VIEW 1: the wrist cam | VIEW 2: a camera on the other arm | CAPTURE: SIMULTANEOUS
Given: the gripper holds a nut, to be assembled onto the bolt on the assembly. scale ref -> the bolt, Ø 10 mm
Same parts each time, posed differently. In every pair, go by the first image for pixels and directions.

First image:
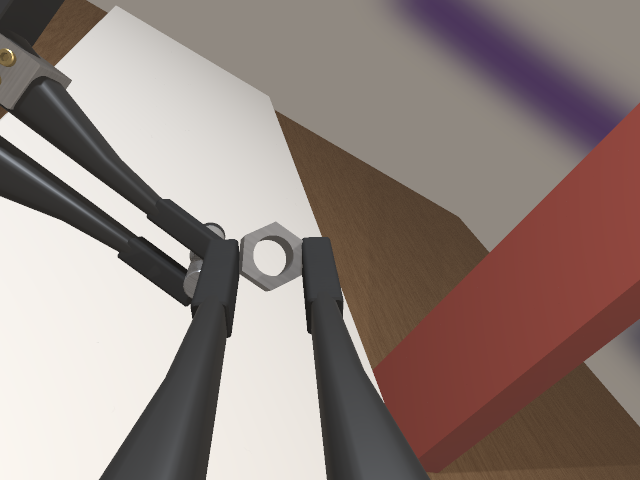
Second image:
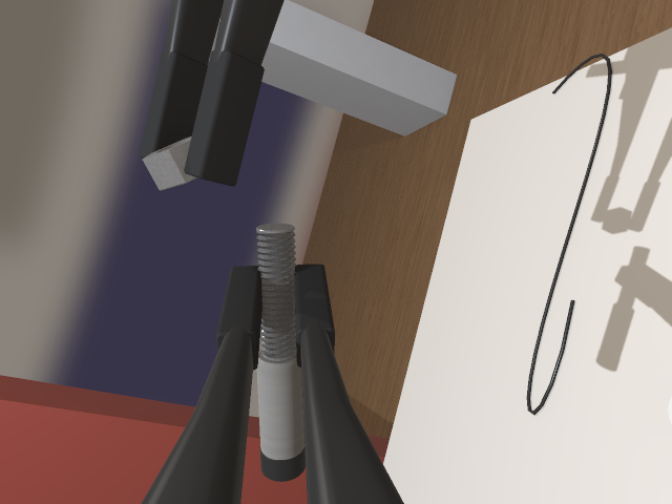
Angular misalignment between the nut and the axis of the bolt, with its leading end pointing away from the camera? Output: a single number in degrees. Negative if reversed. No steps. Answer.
22
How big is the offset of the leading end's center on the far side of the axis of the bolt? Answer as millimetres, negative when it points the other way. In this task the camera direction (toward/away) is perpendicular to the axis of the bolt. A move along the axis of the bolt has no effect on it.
-12
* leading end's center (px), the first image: [267, 258]
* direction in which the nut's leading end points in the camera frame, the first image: [-0.31, 0.15, 0.94]

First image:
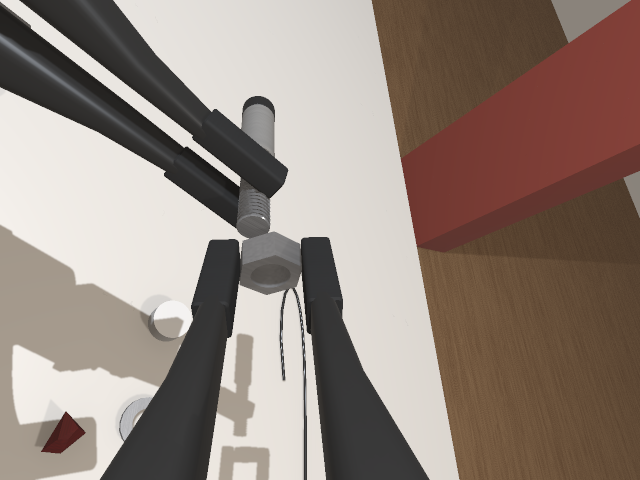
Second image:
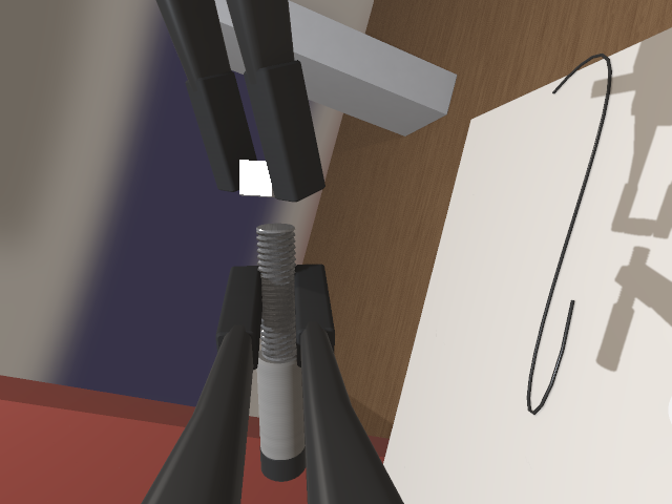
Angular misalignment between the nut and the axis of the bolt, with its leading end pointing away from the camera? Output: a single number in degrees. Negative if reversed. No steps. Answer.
-5
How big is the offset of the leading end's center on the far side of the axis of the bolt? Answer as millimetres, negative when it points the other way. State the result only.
3
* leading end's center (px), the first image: [269, 252]
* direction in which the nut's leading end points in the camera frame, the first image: [-0.11, -0.76, 0.64]

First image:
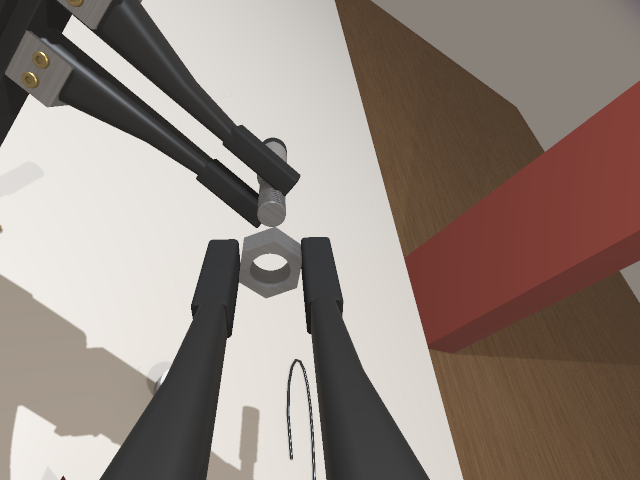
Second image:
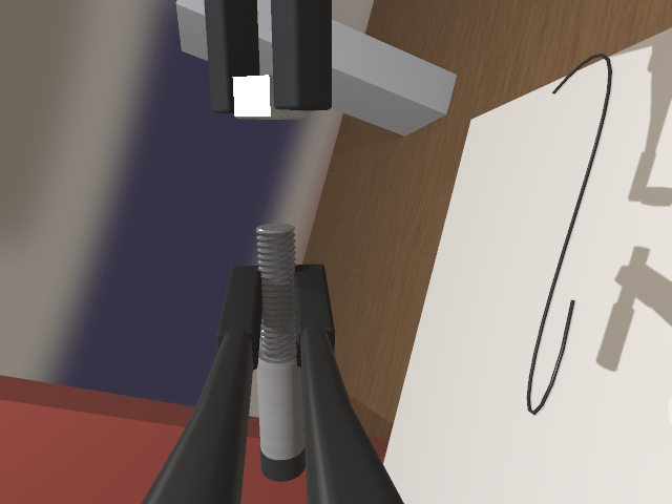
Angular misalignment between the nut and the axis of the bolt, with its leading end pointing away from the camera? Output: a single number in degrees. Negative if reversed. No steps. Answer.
0
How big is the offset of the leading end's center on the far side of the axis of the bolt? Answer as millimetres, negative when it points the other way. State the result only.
0
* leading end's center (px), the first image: [270, 254]
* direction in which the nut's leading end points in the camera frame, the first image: [-0.09, -0.49, 0.87]
